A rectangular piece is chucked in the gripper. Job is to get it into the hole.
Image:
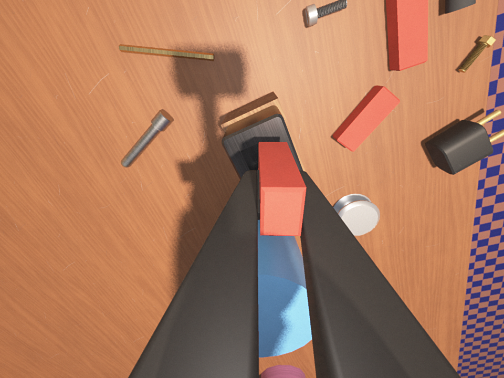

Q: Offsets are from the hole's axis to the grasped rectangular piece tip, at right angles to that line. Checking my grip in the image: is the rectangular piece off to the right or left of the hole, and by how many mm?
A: Right, 6.8 mm

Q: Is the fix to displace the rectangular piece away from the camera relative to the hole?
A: Yes

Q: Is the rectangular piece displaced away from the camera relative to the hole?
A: No

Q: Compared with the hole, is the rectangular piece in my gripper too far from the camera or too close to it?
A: It's too close to the camera.

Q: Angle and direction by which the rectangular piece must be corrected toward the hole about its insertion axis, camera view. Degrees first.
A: 24° counterclockwise

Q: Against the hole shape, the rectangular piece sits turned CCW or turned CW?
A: CW

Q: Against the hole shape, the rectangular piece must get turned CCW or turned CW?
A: CCW
